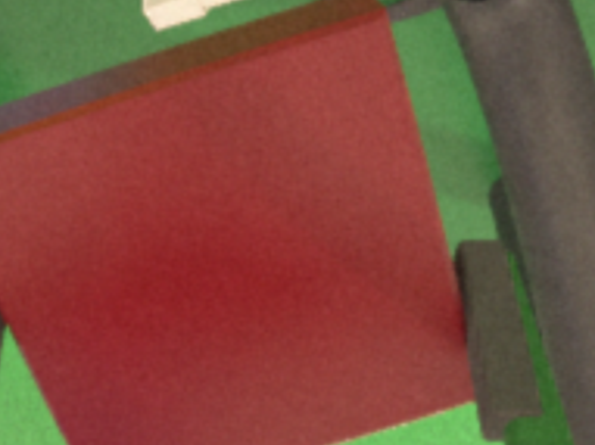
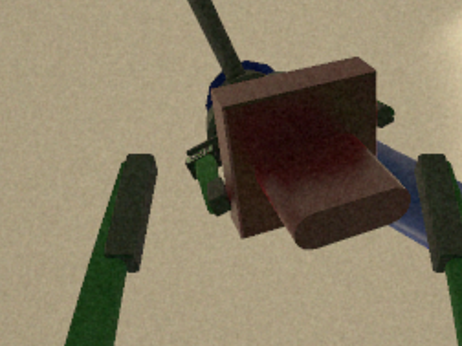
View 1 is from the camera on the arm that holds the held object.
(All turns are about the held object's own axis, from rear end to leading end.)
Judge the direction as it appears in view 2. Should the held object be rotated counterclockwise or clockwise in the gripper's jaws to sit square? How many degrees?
Counterclockwise, 18°
